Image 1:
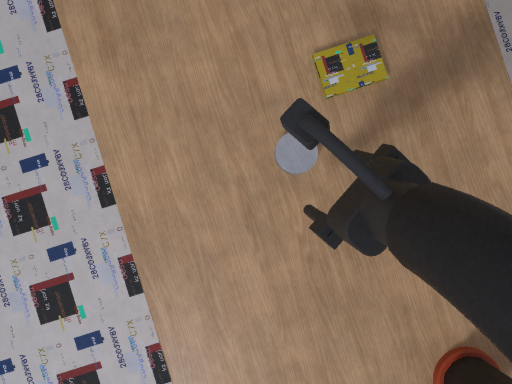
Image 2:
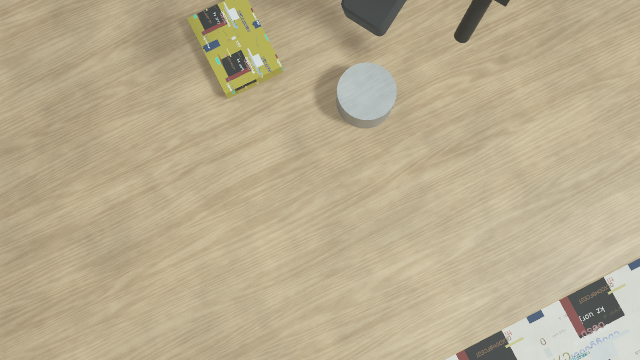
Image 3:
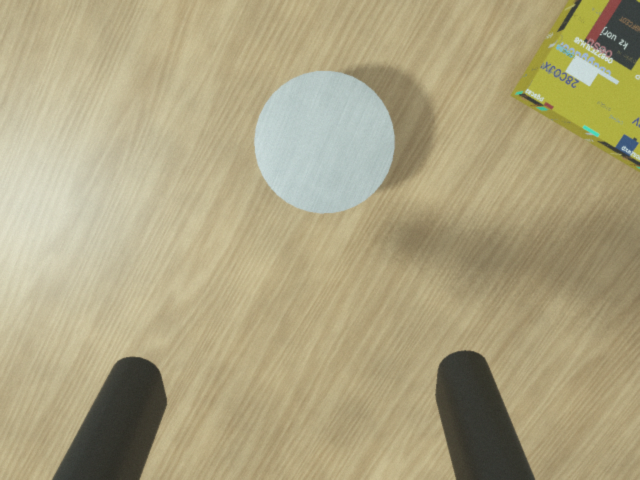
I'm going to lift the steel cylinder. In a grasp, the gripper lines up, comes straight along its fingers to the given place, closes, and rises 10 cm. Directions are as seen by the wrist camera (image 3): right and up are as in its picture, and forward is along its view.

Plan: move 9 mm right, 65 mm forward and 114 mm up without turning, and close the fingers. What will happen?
It slips out as the fingers close.

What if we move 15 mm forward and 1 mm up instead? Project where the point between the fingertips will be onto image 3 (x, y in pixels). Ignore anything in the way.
[301, 364]

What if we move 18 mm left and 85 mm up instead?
[232, 66]
